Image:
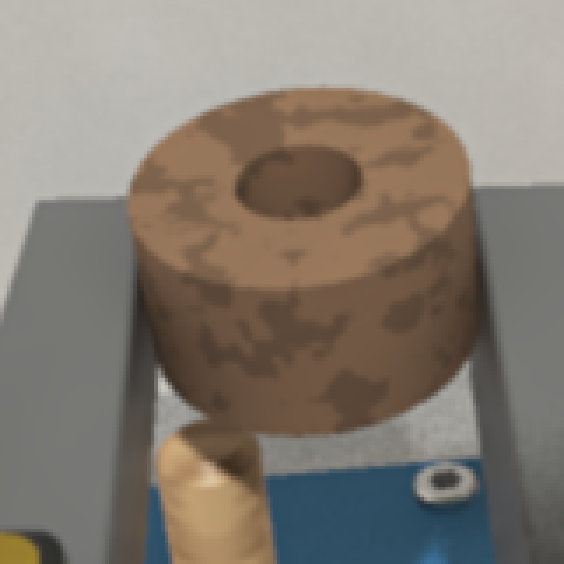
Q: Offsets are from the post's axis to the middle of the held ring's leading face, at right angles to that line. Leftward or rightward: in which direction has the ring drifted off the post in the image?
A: Rightward

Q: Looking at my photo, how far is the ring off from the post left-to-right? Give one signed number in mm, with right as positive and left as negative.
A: +8.3 mm

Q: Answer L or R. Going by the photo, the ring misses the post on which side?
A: R

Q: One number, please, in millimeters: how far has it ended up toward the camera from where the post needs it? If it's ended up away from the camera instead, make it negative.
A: +3.7 mm

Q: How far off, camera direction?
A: 3.7 mm too close to the camera.

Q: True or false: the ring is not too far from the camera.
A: True

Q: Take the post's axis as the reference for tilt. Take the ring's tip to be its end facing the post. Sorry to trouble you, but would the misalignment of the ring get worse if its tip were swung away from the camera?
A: Yes

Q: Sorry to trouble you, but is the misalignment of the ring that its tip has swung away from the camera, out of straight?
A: Yes

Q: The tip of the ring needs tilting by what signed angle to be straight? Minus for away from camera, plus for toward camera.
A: +5°
